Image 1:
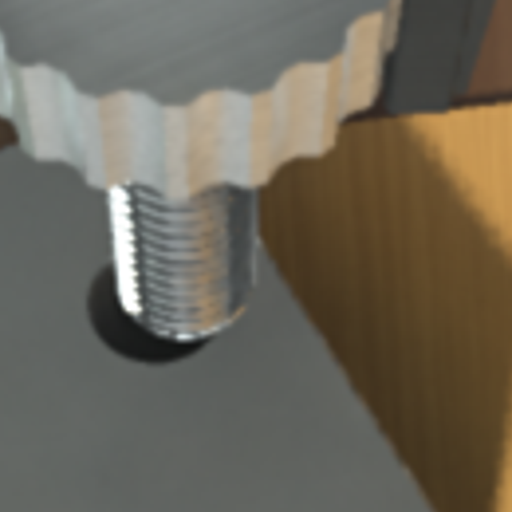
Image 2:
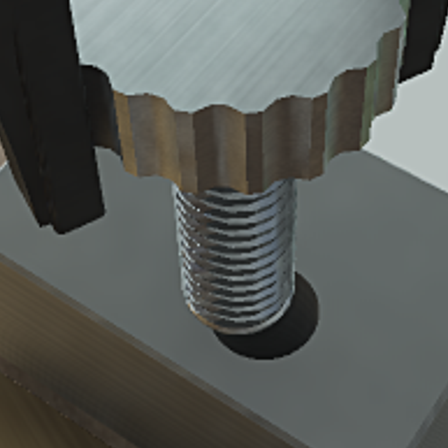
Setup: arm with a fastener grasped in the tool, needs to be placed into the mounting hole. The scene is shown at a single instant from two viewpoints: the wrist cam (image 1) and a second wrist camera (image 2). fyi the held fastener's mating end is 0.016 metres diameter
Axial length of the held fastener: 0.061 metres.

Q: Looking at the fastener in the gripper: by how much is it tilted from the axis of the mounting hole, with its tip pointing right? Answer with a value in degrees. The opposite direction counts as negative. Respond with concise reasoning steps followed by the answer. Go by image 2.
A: Tip at [238, 288]
50 mm back along its center line: [229, 47]
If it were straight, that would be at [231, 55]
The difference has a component of 1.5 px left
At about 9.03 px/mm, that's 1.5 / 9.03 = 0.2 mm
Its rear end leans asin(0.2 / 50) = 0° that way
Answer: 0
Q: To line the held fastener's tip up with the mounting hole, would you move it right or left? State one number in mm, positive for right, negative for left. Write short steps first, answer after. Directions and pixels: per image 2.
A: Tip at [238, 288], mounting hole at [263, 309]
Gap along the axis ≈ 7.2 mm
Pushed straight in, it lands at [239, 314]
Its miss has a component of 24.8 px left
Scale that way ≈ 6.83 px/mm
Offset = 24.8 / 6.83 = 3.6 mm
Answer: 3.6
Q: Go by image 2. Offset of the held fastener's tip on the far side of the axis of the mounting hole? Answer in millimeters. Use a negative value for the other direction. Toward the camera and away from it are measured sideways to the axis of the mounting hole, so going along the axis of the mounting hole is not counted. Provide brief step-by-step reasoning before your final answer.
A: Image 2: tip at [238, 288], mounting hole at [263, 309]
Image 1: tip at [186, 278], mounting hole at [156, 300]
Let g be the gap along the axis, d the offset away from image 2's camera, and s the offset to the right in image 2
s ≈ -3.6 mm
In image 2 it looks 3.0 mm out along the axis: 0.5 g + 0.87 d + 0.02 s = 3.0
In image 1 it looks 2.4 mm out along the axis: 0.49 g - 0.75 d + 0.44 s = 2.4
Solving: g = 7.2 mm, d = -0.6 mm
Answer: -0.6
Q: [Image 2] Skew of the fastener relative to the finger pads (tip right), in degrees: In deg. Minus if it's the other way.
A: 0
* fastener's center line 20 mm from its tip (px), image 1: [183, 183]
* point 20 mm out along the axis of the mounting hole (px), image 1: [152, 208]
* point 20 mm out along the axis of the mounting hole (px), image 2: [263, 235]
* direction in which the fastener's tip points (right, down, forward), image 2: [0.01, 0.64, 0.77]
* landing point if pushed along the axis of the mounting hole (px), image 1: [186, 309]
